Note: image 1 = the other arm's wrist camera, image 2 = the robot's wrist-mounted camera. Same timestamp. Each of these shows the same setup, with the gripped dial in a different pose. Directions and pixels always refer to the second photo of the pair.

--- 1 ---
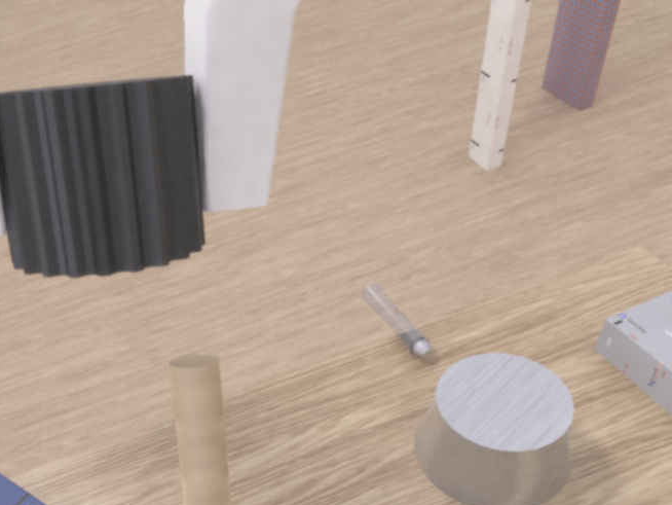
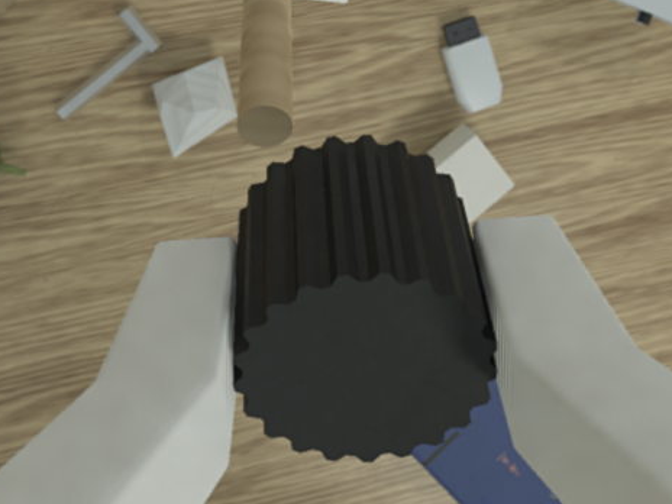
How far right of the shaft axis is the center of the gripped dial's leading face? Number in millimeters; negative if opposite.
+8.9
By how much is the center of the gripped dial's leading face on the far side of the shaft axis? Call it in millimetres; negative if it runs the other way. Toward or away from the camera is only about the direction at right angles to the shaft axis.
+0.4
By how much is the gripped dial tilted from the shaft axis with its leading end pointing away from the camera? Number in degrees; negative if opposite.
+7
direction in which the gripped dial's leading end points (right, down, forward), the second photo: [-0.03, -0.48, 0.88]
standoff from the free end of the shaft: 14.6 mm

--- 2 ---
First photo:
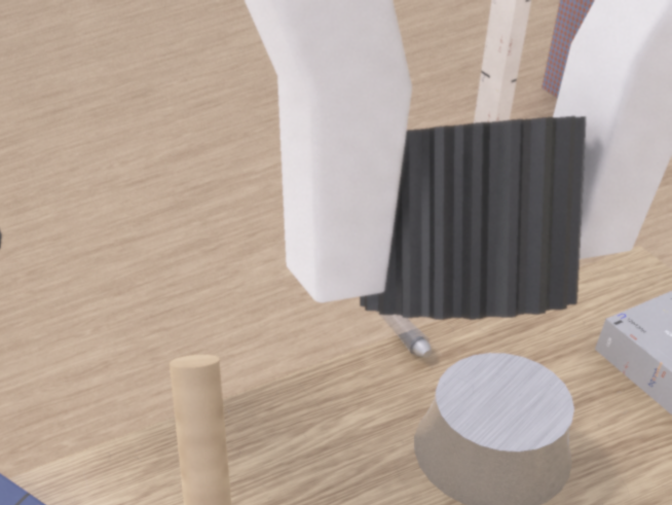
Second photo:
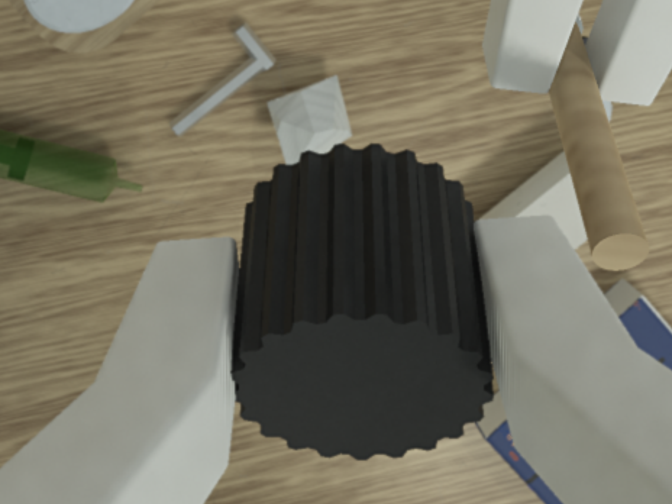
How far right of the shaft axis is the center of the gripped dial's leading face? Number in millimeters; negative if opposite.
-26.3
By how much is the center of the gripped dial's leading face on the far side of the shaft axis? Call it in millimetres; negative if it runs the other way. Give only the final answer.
-17.8
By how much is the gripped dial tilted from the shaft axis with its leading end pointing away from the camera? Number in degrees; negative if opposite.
-1
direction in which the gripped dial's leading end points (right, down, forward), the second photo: [0.03, -0.62, 0.78]
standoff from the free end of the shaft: 5.8 mm

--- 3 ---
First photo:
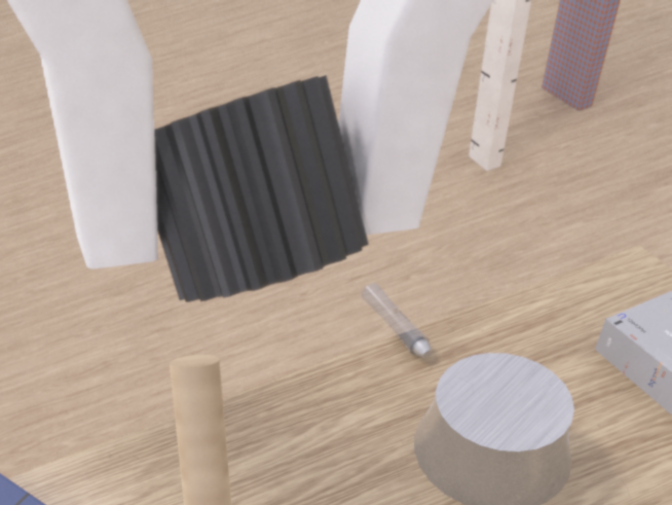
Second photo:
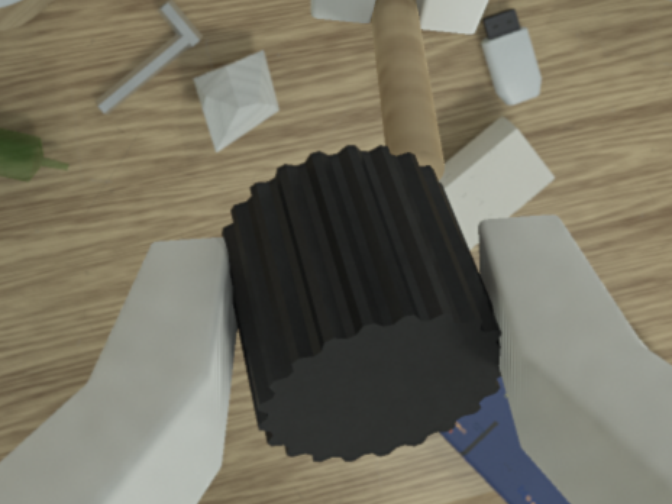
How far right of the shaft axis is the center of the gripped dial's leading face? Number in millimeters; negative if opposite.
-9.1
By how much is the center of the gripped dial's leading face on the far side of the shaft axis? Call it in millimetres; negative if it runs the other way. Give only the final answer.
-5.0
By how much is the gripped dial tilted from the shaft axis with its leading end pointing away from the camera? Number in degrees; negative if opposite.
-4
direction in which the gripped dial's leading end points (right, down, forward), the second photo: [-0.22, -0.63, 0.74]
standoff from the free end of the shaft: 10.8 mm

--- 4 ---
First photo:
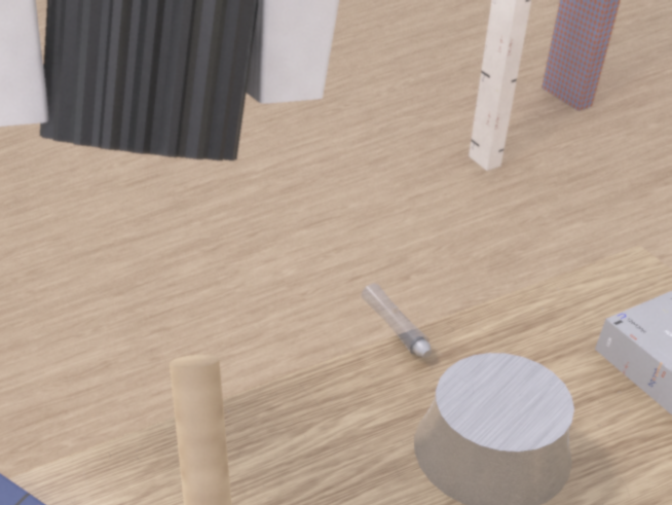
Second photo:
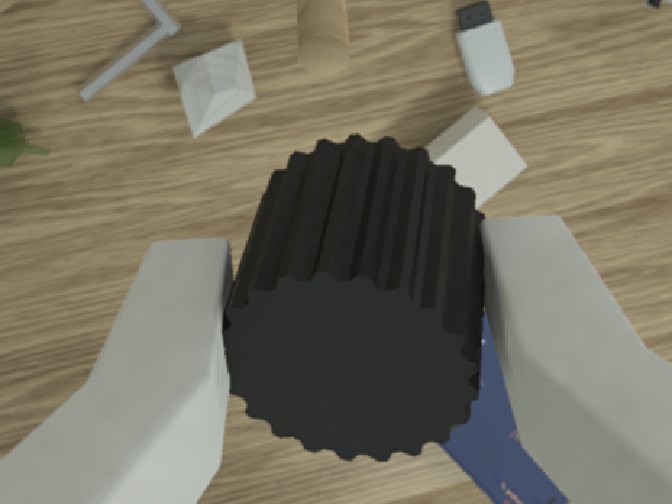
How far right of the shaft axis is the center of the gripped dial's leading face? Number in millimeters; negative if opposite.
+3.9
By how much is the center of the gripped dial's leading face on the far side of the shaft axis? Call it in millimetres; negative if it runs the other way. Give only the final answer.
+1.1
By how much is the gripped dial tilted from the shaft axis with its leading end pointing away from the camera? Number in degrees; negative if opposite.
+7
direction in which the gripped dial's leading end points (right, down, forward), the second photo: [0.18, -0.49, 0.86]
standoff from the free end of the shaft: 26.1 mm
